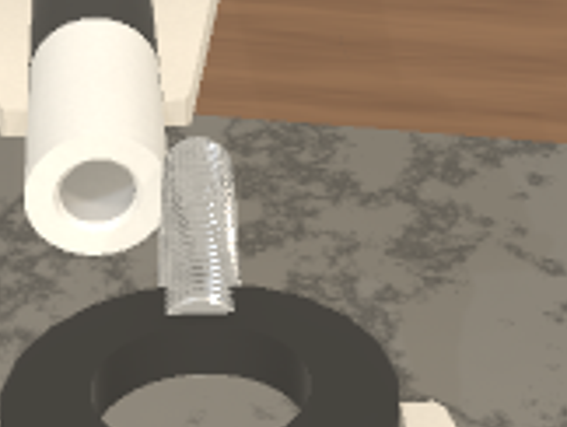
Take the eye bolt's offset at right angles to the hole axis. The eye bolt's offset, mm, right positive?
11.2 mm
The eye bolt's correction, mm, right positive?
-11.2 mm
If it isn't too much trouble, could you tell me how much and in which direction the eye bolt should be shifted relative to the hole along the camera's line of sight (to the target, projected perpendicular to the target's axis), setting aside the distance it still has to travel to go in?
2.9 mm away from the camera
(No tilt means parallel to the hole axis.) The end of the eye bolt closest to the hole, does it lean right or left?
It leans right.
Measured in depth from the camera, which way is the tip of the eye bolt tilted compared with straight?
Away from the camera
